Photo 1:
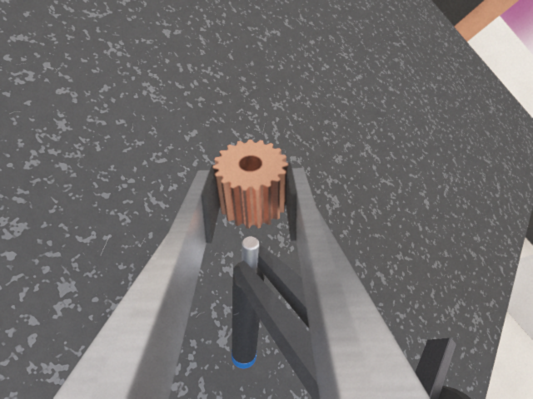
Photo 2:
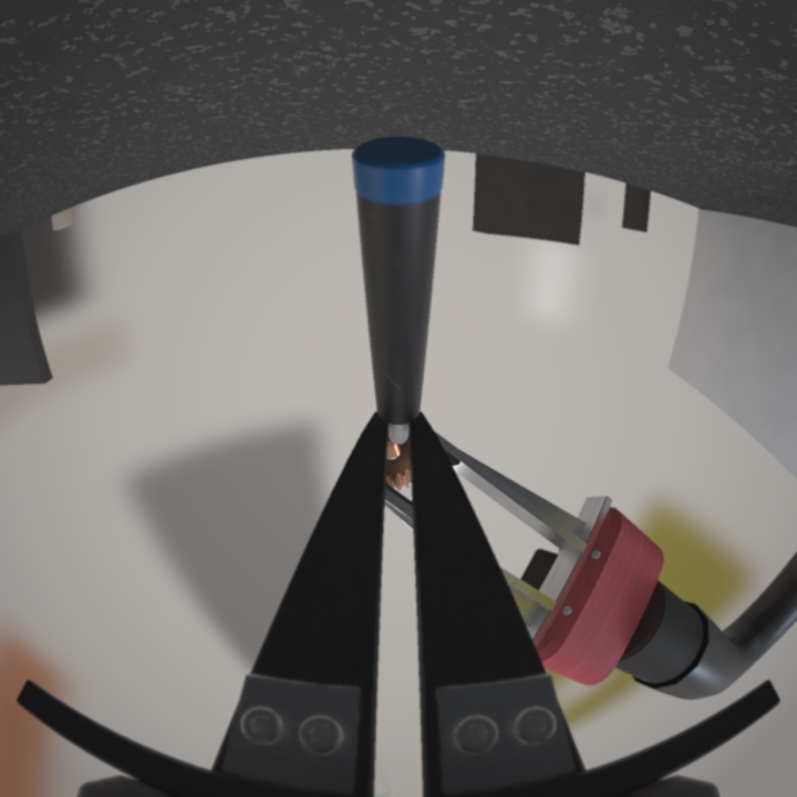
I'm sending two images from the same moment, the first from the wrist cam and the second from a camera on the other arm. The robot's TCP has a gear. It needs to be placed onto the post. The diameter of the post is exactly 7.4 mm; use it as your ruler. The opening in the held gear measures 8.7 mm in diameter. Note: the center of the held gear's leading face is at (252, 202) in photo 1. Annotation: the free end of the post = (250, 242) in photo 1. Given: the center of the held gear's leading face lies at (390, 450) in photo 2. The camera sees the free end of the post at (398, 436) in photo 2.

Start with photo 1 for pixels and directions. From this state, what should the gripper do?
Swing the gear's back end 4.7° right and 4.4° to the far side, pivoting on its leading end. Move the gear 4.1 mm to the near side. Then push it straight on.
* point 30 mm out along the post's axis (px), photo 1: (253, 190)
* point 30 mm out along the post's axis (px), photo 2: (398, 462)
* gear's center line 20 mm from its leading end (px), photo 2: (395, 464)
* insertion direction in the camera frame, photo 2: [0.00, -0.51, -0.86]
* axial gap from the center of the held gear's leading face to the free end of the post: 20.1 mm
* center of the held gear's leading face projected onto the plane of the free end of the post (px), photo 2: (389, 431)
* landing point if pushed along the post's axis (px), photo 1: (251, 235)

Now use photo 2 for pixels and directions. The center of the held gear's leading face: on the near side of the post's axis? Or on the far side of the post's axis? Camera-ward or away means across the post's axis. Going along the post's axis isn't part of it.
far side

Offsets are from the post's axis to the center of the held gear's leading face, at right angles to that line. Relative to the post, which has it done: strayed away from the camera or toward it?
away
